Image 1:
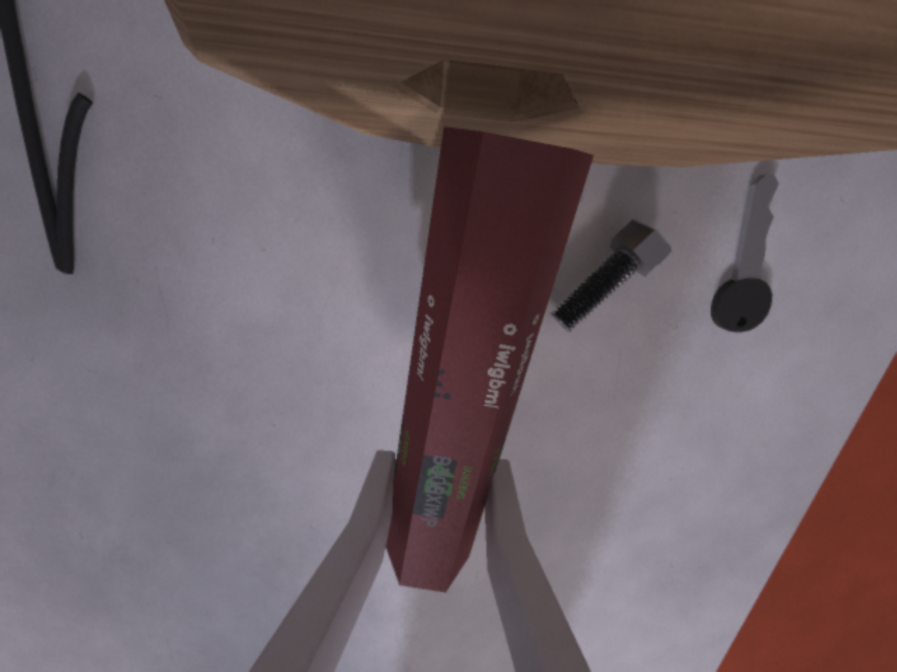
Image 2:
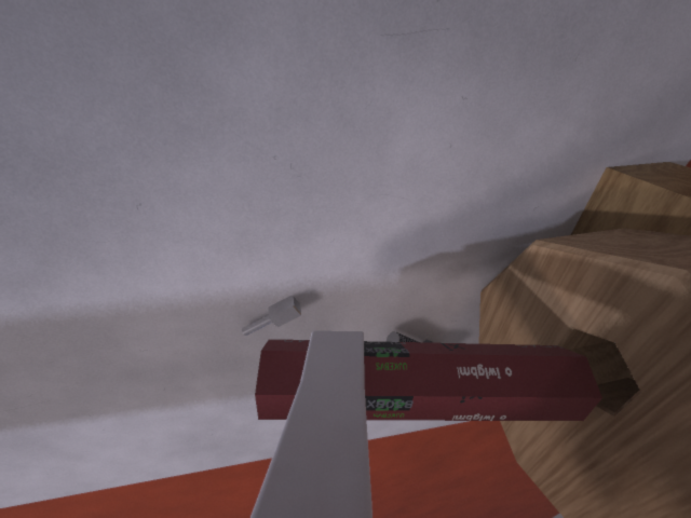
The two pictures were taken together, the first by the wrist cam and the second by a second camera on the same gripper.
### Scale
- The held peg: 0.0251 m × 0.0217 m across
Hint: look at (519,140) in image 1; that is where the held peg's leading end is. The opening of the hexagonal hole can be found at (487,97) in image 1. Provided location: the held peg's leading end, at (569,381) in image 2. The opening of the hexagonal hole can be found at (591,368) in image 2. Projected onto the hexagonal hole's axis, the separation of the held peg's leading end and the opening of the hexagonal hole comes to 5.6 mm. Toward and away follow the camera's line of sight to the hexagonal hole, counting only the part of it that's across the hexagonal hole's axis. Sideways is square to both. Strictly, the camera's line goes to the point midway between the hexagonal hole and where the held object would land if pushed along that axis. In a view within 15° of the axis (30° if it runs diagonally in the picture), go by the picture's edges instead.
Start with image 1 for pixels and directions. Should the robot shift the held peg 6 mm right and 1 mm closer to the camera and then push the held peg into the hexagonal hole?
No. That move goes the wrong way. Swing the held peg's rear end 6 degrees right and 9 degrees closer to the camera, pivoting on its tip. Twist it 5 degrees clockwise, as seen from its rear end. Move the held peg 6 mm left and 1 mm closer to the camera. Then guide it straight in.
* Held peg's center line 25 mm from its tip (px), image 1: (486,284)
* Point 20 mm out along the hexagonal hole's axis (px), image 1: (474,228)
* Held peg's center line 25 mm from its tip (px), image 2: (502,380)
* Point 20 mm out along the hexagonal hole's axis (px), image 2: (541,379)
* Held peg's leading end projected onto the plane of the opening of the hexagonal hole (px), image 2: (582,378)
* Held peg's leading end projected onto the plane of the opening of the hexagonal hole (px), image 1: (524,101)

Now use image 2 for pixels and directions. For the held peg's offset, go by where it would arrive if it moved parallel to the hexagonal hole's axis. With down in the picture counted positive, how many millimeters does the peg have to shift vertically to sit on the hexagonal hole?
-2 mm

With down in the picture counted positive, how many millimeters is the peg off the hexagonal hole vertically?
2 mm
